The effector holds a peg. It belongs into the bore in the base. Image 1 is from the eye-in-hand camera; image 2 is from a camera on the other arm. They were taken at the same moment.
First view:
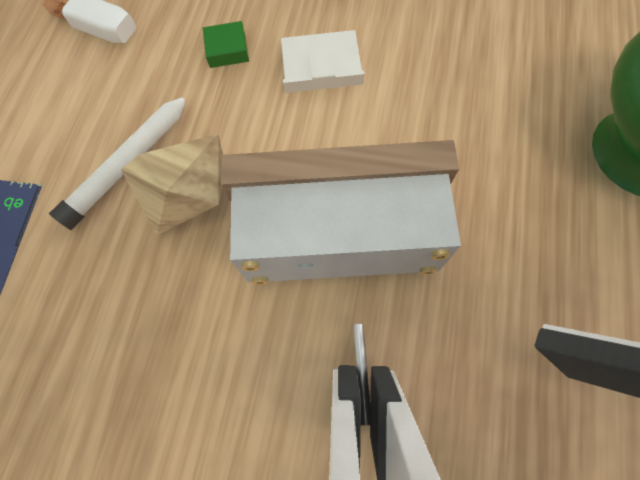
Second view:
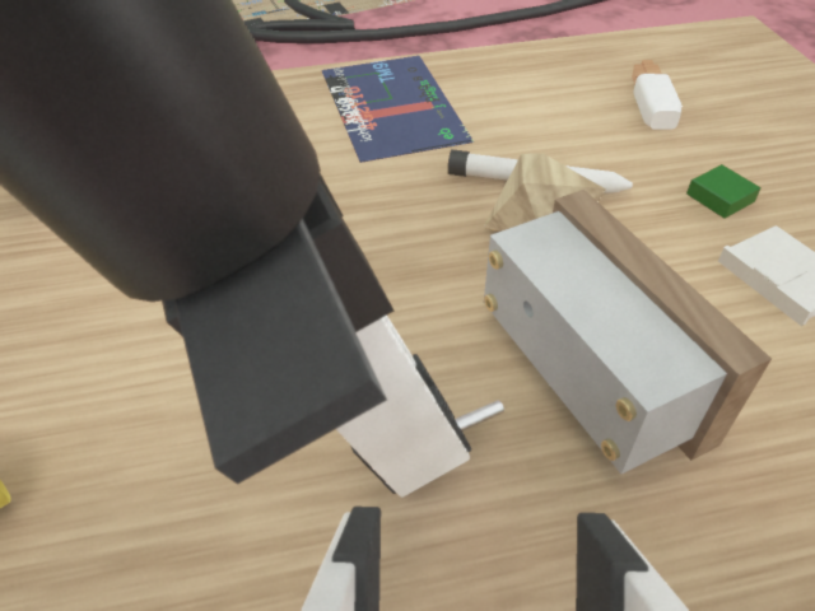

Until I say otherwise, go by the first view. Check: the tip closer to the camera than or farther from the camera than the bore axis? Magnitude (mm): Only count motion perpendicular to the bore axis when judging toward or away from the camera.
Farther, 16.5 mm
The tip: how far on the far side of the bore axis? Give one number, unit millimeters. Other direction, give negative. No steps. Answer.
16.5
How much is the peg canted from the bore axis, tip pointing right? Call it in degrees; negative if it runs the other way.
0
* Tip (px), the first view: [357, 324]
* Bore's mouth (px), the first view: [305, 265]
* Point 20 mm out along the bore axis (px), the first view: [308, 323]
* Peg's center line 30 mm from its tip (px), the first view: [365, 413]
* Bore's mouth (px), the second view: [528, 309]
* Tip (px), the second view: [500, 406]
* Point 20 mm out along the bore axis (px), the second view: [471, 332]
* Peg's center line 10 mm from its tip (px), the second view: [471, 419]
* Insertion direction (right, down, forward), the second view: [0.89, -0.33, 0.30]
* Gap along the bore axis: 19.0 mm
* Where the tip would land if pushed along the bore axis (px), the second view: [553, 382]
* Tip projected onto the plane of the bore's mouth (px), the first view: [353, 274]
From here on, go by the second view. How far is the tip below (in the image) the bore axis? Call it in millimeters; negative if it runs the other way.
23.4
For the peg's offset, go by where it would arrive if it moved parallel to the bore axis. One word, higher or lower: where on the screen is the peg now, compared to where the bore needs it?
lower
